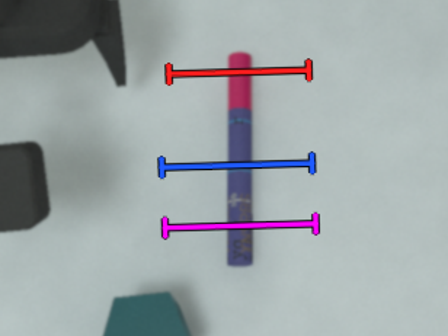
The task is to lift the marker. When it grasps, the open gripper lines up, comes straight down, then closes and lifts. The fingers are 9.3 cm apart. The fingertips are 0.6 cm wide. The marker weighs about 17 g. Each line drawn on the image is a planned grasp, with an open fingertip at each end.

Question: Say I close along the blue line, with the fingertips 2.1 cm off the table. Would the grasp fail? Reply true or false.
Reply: true
